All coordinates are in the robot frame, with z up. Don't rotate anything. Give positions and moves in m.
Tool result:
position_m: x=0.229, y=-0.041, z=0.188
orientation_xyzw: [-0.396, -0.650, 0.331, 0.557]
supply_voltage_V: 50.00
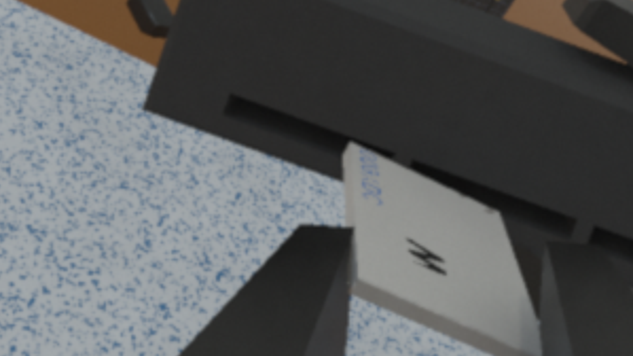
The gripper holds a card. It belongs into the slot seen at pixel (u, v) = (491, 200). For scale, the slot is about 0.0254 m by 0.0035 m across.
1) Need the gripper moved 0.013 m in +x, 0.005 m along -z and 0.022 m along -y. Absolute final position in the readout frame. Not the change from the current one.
x=0.242, y=-0.063, z=0.183
